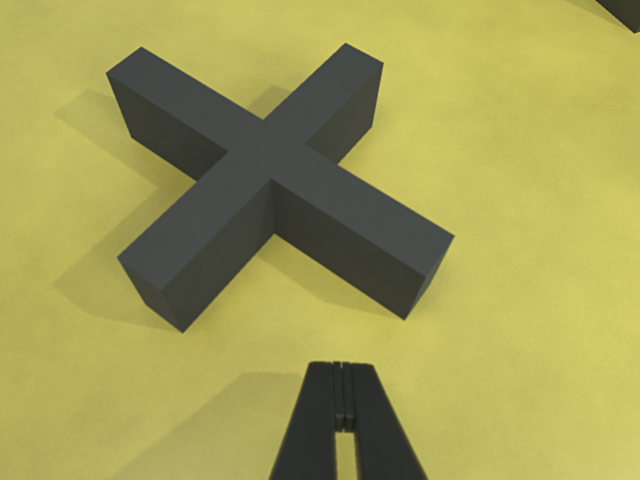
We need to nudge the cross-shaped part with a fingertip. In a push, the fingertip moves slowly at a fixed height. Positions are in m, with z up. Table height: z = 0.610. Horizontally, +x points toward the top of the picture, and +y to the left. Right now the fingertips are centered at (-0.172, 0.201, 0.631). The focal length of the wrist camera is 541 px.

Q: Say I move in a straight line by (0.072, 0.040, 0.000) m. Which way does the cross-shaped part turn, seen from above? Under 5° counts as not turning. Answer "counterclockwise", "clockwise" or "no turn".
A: clockwise
